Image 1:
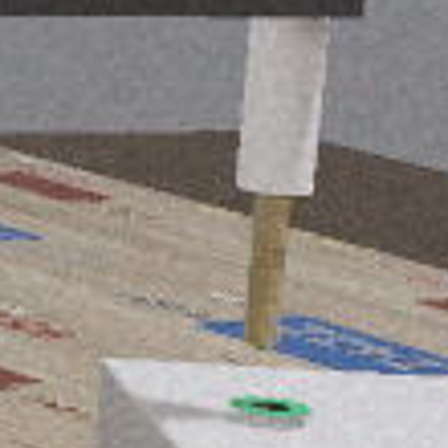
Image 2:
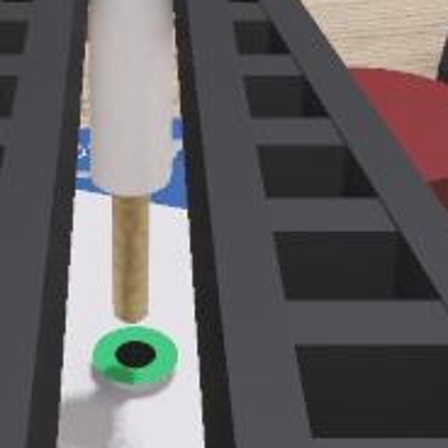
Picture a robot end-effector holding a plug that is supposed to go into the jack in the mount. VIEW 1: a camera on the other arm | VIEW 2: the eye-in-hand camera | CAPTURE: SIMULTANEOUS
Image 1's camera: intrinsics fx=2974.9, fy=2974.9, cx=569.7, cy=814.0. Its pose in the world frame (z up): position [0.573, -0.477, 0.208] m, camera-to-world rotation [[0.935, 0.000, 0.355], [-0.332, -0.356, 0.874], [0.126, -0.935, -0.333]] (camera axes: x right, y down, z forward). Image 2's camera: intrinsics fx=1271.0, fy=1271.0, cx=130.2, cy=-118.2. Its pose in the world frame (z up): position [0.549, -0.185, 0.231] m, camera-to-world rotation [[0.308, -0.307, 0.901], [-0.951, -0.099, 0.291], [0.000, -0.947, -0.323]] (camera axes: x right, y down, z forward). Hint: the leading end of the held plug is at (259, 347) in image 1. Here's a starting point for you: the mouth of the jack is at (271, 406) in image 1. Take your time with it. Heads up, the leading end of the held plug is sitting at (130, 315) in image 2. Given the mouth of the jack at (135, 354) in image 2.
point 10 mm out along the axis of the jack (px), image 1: (279, 320)
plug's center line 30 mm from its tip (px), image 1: (284, 80)
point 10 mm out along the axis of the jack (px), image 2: (135, 280)
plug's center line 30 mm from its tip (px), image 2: (130, 72)
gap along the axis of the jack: 7 mm
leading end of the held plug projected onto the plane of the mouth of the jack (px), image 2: (130, 366)
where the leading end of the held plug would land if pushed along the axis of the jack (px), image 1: (254, 405)

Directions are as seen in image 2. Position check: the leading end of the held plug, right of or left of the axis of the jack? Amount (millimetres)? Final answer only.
left, 1 mm
